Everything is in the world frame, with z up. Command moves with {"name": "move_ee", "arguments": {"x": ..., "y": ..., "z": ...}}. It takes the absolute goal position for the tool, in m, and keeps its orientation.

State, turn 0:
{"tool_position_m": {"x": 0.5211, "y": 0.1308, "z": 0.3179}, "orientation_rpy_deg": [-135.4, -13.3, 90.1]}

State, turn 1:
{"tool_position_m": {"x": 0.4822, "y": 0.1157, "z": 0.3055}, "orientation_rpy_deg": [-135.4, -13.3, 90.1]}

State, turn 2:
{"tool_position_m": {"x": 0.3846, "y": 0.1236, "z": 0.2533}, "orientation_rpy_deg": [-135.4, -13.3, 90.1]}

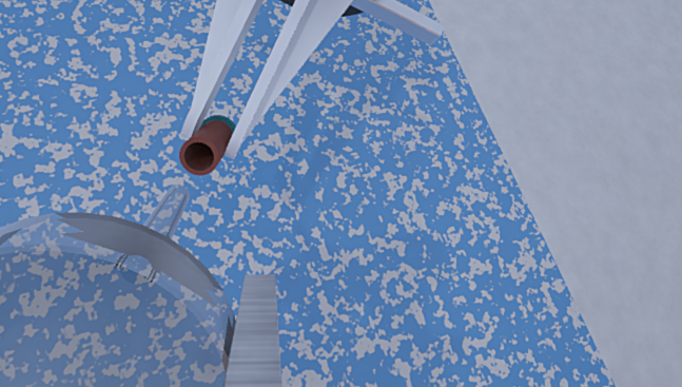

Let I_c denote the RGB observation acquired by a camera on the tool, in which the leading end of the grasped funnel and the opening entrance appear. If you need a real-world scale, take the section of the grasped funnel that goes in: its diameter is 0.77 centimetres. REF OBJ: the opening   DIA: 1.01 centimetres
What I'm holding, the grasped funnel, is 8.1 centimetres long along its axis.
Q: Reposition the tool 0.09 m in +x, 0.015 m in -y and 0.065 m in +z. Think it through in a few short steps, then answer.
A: Now at {"x": 0.3846, "y": 0.1236, "z": 0.2533}
Move by {"x": 0.0900, "y": -0.0150, "z": 0.0650}
x: 0.3846 + 0.0900 = 0.4746
y: 0.1236 - 0.0150 = 0.1086
z: 0.2533 + 0.0650 = 0.3183
Final answer: {"name": "move_ee", "arguments": {"x": 0.4746, "y": 0.1086, "z": 0.3183}}
